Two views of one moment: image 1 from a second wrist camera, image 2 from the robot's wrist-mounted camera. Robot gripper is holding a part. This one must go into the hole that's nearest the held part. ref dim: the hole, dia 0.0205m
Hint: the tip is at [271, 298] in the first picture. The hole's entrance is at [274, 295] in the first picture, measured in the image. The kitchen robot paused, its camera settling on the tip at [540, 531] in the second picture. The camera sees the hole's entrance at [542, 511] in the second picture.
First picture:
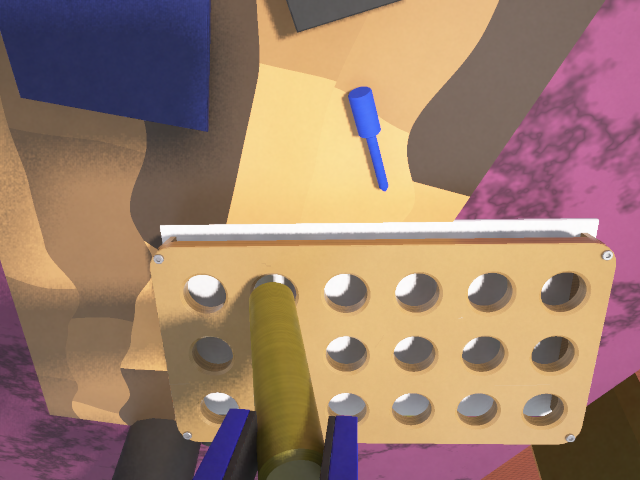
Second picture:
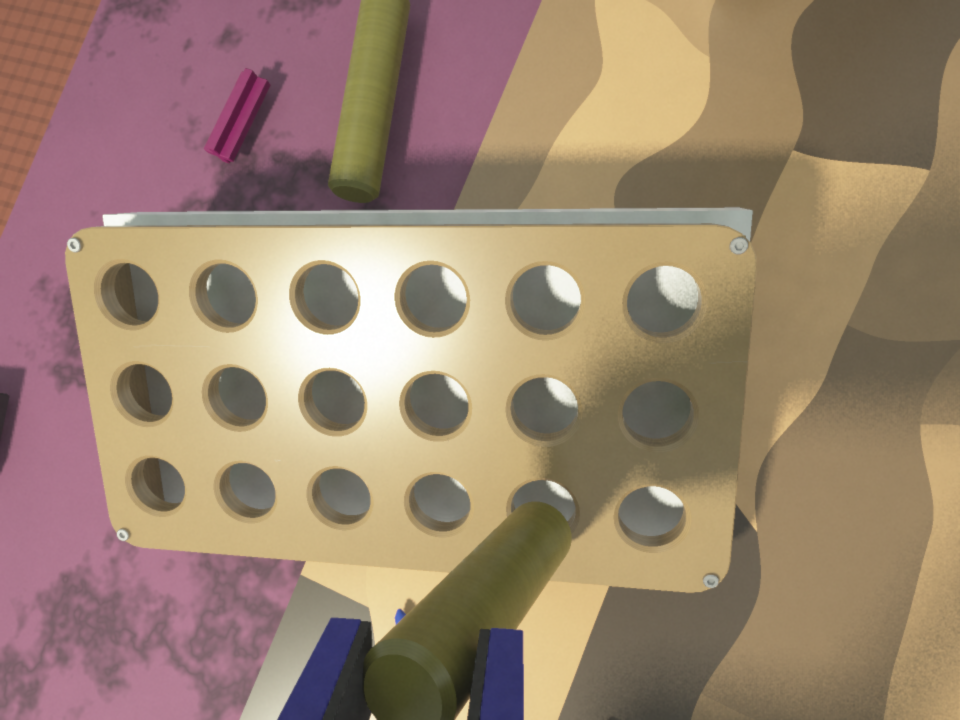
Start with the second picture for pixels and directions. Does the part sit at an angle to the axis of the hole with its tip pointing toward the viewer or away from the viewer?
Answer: away
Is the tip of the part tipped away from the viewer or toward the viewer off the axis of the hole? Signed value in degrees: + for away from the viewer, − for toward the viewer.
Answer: 6.5
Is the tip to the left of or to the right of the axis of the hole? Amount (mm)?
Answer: 0 mm
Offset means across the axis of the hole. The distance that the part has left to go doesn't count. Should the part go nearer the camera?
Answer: Yes
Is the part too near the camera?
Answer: No
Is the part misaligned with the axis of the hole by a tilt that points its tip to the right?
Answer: yes
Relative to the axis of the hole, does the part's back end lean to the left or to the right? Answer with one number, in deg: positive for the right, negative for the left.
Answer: -13.5
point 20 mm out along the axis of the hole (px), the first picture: [267, 317]
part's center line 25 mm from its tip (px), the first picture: [275, 334]
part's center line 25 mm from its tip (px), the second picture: [514, 563]
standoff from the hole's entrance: 8 mm
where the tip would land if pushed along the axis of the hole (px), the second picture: [542, 519]
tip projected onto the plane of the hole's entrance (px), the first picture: [273, 290]
